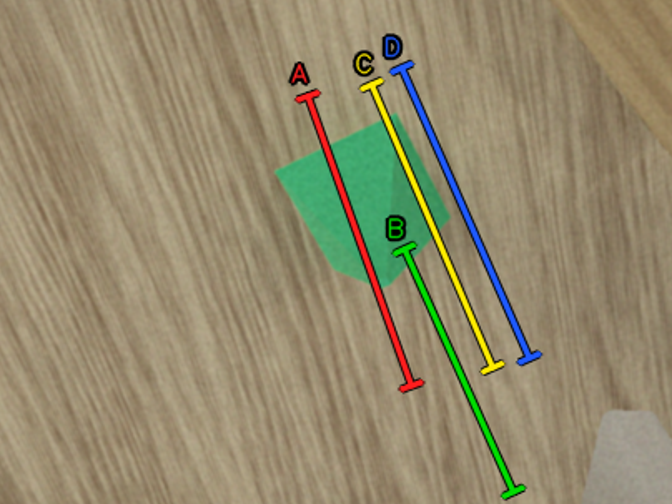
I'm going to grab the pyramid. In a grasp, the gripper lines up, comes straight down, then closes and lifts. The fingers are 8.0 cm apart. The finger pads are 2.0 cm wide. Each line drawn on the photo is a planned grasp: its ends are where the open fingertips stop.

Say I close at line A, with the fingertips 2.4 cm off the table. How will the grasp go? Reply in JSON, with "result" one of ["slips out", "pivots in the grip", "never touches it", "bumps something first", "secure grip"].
{"result": "secure grip"}
